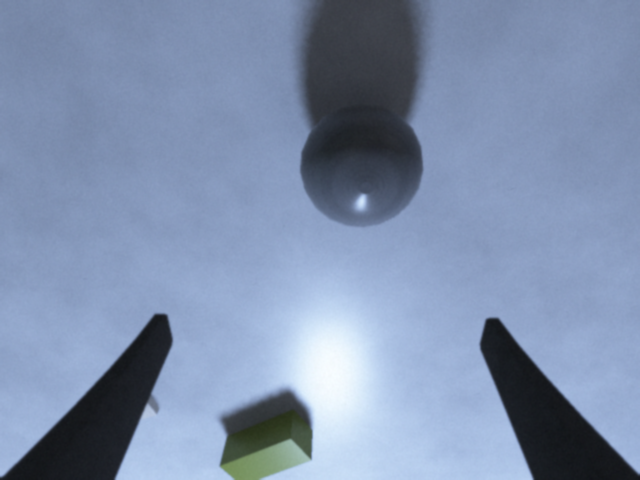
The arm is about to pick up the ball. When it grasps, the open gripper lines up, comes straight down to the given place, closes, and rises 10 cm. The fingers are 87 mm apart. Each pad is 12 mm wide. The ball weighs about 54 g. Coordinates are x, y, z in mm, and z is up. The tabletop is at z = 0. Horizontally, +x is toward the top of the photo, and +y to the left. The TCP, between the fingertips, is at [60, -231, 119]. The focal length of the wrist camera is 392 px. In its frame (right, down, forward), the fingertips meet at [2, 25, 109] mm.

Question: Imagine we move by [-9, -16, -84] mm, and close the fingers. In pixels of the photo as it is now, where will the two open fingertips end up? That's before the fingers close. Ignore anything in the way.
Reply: [268, 226] and [450, 228]

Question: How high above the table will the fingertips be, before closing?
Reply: 34 mm

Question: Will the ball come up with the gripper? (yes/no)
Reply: no
